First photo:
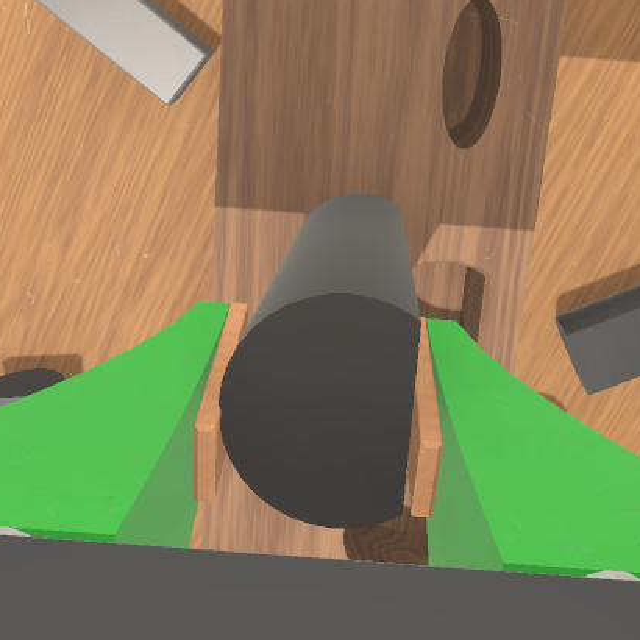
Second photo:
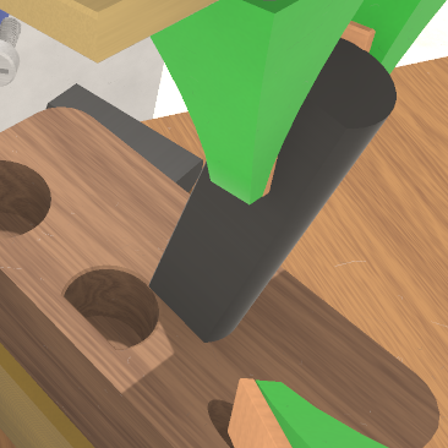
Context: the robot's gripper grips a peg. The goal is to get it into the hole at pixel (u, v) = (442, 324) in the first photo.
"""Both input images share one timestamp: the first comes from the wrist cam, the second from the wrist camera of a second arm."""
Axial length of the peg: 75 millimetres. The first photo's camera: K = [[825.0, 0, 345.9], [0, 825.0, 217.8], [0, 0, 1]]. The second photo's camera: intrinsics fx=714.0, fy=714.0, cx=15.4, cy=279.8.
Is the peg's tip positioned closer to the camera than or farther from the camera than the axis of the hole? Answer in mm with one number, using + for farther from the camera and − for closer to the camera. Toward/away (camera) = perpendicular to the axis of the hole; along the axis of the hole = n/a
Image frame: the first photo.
-16.7

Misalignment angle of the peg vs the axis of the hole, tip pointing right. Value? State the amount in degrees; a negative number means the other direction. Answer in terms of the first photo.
1

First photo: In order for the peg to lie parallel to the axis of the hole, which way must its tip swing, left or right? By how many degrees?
1° left

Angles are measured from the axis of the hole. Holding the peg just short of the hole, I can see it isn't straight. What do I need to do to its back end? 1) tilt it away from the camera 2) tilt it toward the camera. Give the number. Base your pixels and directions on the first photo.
1

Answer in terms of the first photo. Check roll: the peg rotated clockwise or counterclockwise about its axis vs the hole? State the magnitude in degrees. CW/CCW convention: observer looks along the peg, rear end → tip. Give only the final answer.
0°

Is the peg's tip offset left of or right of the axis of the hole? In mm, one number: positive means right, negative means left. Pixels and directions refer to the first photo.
-13.9

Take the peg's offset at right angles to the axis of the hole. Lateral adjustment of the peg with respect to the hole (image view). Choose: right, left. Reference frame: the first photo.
Right
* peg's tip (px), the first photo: [358, 258]
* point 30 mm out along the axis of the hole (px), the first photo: [462, 397]
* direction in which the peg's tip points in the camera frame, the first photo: [0.04, -0.16, 0.99]
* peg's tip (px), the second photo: [194, 300]
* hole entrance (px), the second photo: [110, 305]
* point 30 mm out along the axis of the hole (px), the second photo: [125, 232]
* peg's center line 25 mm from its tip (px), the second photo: [227, 244]
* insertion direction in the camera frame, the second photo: [0.00, 0.59, 0.81]
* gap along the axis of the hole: 1.5 mm
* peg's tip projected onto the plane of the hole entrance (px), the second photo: [193, 303]
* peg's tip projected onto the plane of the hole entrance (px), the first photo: [358, 255]
